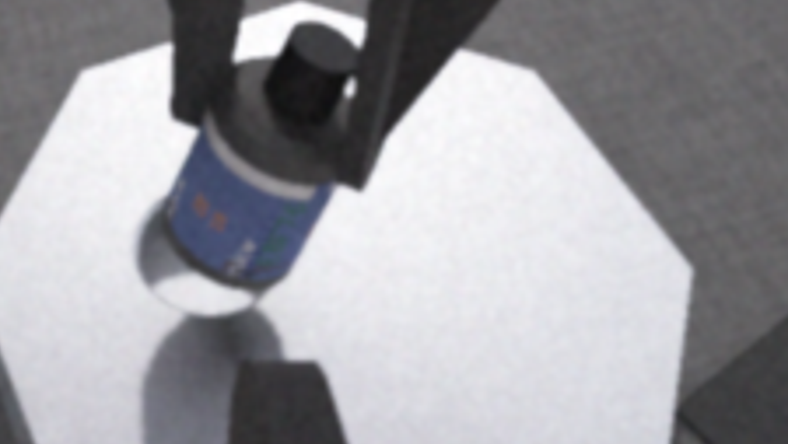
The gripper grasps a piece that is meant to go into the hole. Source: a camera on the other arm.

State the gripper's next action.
Tilt the piece's rear end 17° left and 11° to the near side, pivoting on its leading end. Shift the piece 2.9 mm left and 7.3 mm to the far side. Then guide it straight in.
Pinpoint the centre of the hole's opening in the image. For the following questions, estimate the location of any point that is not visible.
(207, 247)
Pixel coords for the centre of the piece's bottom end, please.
(224, 241)
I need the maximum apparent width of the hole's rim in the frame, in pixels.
140
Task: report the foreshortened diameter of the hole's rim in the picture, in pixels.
120
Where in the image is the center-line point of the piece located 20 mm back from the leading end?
(265, 161)
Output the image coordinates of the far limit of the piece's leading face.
(224, 198)
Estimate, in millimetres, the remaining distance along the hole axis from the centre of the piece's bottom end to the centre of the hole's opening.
13.7 mm
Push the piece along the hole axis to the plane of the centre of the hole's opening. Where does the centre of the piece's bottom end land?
(220, 283)
